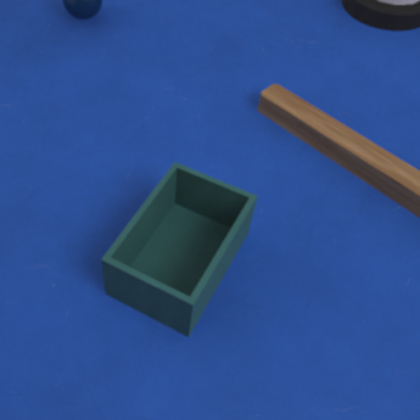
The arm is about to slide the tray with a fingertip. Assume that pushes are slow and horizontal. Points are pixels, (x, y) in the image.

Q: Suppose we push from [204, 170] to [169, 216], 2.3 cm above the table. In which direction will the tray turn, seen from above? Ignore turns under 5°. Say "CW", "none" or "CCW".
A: CCW
